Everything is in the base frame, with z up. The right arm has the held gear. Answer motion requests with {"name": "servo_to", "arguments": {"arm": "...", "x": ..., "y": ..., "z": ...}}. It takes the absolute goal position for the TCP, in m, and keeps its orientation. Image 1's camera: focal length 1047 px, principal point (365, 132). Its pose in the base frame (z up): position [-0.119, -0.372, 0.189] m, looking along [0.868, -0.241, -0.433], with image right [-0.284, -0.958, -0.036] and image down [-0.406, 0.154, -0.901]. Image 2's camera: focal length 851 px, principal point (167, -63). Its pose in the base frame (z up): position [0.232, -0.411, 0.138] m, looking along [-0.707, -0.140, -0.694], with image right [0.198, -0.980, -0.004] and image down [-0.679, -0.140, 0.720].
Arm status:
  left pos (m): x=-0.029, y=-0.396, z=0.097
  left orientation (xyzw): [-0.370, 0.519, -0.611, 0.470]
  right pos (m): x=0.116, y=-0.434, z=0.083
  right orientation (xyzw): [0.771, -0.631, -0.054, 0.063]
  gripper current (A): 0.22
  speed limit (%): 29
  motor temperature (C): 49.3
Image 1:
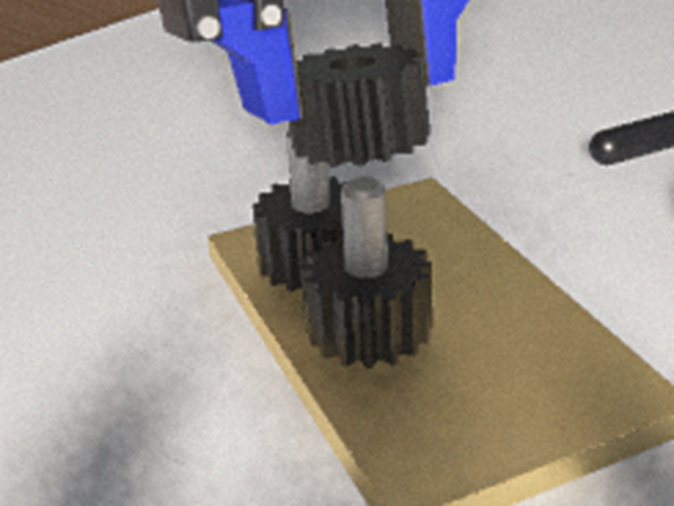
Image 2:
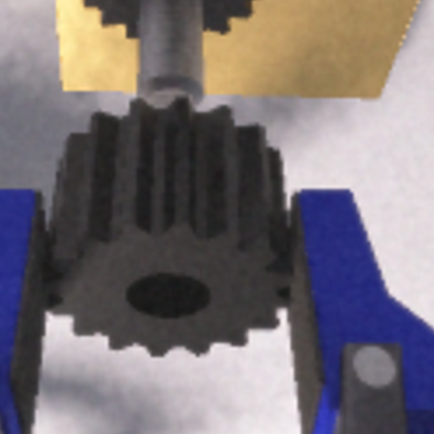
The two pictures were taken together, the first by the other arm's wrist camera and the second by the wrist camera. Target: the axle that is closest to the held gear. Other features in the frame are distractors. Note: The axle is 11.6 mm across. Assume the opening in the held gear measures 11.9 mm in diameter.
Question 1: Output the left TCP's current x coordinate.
-0.029 m
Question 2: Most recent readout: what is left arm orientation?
[-0.370, 0.519, -0.611, 0.470]
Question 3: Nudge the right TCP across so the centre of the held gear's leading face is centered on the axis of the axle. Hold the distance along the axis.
{"name": "servo_to", "arguments": {"arm": "right", "x": 0.116, "y": -0.434, "z": 0.083}}
